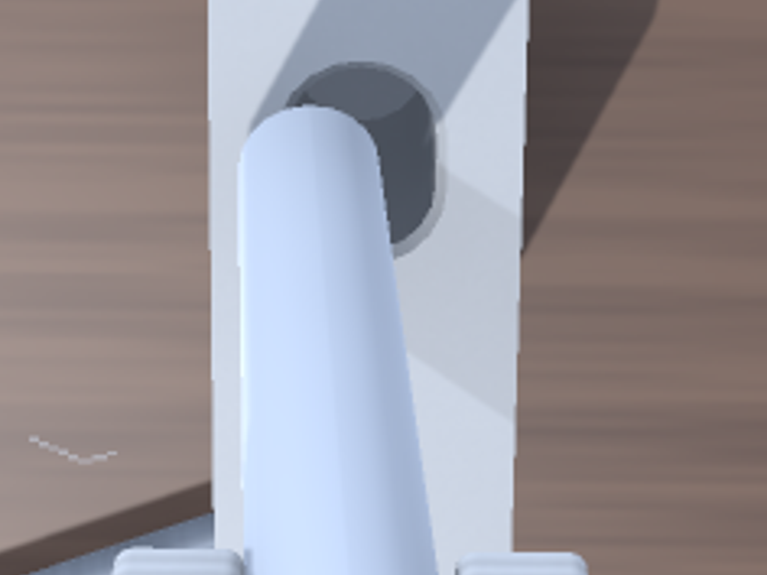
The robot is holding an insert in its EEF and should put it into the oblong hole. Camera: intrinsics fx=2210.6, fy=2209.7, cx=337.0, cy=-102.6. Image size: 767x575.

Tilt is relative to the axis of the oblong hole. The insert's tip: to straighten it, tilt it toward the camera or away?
Away, by 3.9°.
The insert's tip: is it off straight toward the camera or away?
Toward, by 3.9°.
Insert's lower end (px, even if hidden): (308,188)
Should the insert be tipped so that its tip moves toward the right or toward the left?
Its tip should move toward the right.
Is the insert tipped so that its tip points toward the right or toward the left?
Its tip points toward the left.
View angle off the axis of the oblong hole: 23.4°
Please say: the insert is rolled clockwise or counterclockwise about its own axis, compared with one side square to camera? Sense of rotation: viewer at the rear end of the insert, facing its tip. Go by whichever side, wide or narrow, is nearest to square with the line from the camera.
Clockwise
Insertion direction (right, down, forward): [0.01, -0.28, 0.96]
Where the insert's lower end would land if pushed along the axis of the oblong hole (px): (309,184)
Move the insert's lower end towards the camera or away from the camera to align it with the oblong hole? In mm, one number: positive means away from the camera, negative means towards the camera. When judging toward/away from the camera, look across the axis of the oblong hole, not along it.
-2.0
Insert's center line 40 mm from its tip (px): (330,470)
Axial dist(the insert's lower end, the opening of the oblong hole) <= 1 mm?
Yes
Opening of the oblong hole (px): (361,164)
